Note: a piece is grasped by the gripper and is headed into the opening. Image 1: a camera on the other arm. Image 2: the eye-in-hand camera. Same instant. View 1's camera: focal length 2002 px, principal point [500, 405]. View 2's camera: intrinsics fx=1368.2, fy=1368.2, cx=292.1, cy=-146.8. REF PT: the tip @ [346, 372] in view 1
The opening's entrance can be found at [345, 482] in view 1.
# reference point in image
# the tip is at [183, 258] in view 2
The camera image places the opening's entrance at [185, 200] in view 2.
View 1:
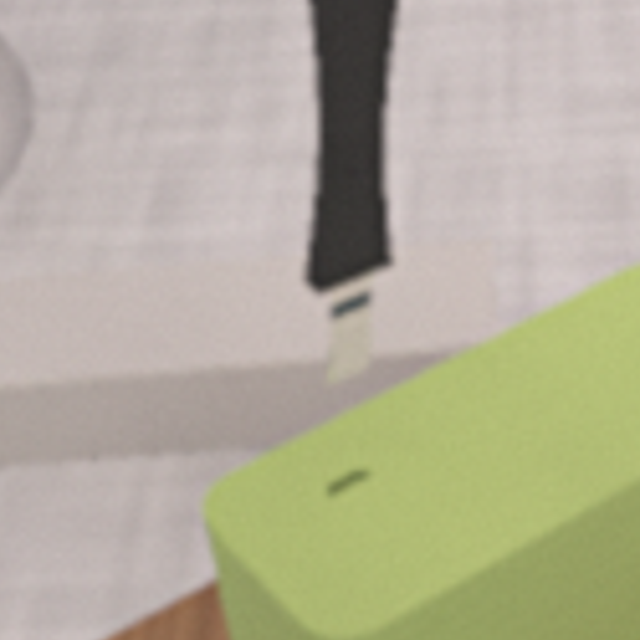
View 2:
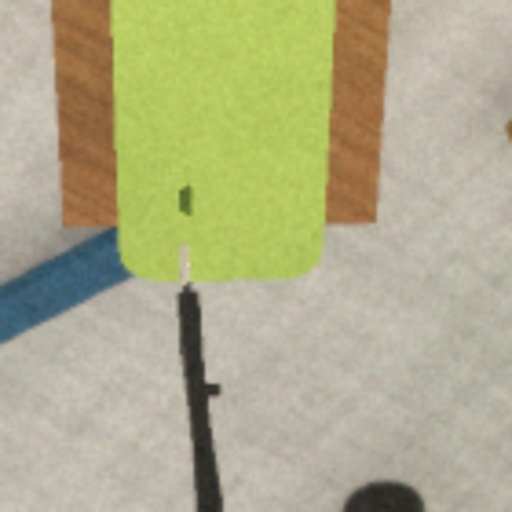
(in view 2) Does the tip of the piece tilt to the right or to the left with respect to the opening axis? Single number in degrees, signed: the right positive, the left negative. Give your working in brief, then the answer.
Tip at [183, 258]
30 mm back along its center line: [202, 454]
If it were straight, that would be at [176, 482]
The difference has a component of 25.6 px to the right
At about 10.84 px/mm, that's 25.6 / 10.84 = 2.4 mm
Its tail end leans asin(2.4 / 30) = 5° that way, so its tip points to the left
Answer: -5
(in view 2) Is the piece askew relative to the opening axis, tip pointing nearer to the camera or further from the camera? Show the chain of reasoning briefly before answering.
If it were straight, the piece would be seen about 41° from end-on
It's seen about 36° from end-on
Its tail end leans 41 - 36 = 5° nearer to the camera, so its tip points further from the camera
Answer: Further
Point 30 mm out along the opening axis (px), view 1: [303, 213]
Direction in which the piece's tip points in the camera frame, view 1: [-0.07, 0.75, 0.66]
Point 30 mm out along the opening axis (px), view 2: [179, 393]
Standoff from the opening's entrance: 12.1 mm
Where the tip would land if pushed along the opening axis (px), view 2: [185, 189]
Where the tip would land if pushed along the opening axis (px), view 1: [361, 474]
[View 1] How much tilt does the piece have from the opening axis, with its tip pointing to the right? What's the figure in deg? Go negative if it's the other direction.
-8
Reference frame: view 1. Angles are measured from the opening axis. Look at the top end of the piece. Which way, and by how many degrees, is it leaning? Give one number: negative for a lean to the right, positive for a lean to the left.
-8°
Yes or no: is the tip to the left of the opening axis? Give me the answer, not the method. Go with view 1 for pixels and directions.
No
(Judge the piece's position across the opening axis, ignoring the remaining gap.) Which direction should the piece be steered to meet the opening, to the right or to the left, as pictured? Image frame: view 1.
It should be steered to the left.
